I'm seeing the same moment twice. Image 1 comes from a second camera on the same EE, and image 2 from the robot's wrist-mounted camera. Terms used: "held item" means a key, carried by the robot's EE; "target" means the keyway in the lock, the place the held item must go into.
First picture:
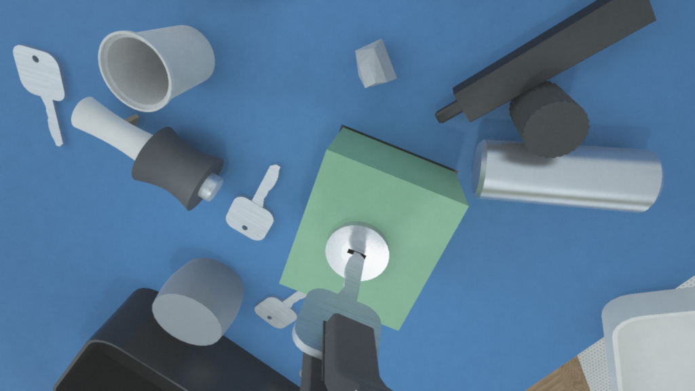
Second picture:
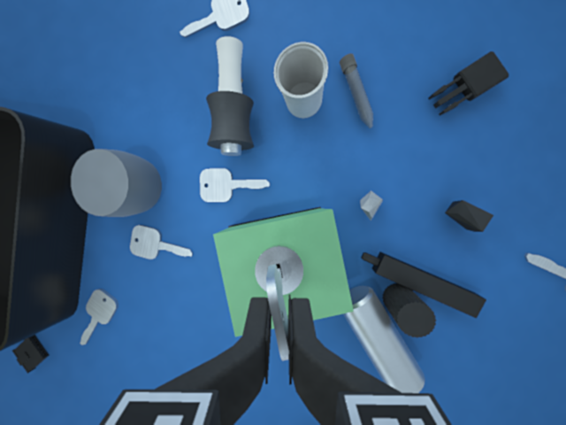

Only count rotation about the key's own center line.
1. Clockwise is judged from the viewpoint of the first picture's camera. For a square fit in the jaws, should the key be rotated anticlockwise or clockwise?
clockwise
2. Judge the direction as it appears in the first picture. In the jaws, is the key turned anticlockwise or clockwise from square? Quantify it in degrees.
anticlockwise, 13°
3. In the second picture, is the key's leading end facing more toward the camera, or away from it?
away
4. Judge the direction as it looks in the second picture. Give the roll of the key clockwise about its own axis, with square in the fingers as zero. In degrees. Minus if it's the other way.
-13
